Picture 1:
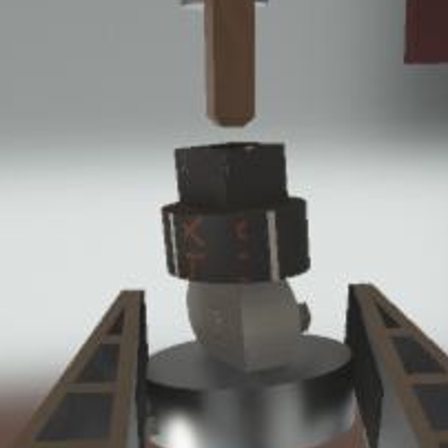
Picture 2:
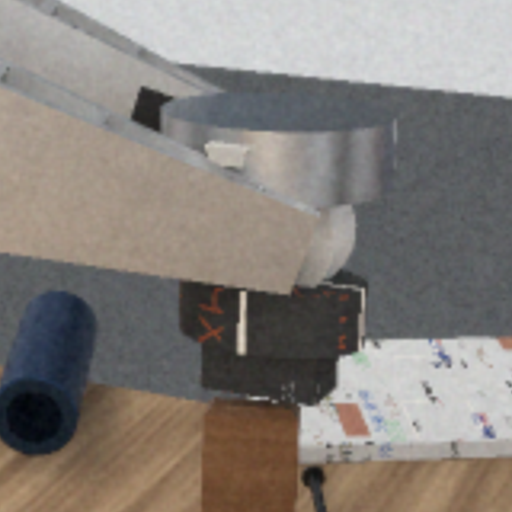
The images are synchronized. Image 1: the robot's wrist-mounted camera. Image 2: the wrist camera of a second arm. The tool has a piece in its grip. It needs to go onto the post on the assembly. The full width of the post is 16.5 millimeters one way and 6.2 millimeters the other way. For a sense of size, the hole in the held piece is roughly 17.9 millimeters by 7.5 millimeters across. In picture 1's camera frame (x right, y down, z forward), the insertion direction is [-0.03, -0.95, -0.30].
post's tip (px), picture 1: (229, 126)
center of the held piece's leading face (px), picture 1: (226, 145)
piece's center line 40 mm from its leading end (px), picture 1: (246, 380)
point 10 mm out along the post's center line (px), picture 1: (230, 190)
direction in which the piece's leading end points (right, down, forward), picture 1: [-0.10, -0.95, -0.30]
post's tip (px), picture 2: (252, 403)
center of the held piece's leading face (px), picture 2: (268, 388)
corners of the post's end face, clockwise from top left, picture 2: (214, 397), (291, 401), (290, 409), (212, 404)
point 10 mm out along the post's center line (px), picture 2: (253, 349)
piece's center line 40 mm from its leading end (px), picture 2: (277, 157)
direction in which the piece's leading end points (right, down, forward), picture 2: [-0.02, 0.93, 0.37]
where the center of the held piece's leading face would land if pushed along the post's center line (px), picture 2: (268, 404)
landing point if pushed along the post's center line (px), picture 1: (226, 126)
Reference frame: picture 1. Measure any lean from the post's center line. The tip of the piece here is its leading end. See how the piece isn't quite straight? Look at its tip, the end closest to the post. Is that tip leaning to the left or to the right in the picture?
Left
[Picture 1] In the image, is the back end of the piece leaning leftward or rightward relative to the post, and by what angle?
Rightward, 4°
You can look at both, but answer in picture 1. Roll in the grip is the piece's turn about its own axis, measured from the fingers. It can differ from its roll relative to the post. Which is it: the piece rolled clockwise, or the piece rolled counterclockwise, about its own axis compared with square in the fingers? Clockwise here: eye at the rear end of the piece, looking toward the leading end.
clockwise
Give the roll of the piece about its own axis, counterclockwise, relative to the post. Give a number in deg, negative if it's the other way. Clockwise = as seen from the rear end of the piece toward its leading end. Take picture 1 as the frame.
-18
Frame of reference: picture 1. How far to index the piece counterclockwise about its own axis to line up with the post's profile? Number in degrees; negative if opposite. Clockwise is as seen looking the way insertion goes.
18
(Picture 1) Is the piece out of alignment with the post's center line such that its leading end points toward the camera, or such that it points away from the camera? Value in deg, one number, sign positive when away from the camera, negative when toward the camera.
0
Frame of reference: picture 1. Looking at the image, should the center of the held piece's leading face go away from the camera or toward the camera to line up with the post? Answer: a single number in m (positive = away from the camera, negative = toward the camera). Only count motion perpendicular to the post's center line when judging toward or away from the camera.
-0.0027
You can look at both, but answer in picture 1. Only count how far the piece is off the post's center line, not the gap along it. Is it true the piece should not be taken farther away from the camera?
Yes
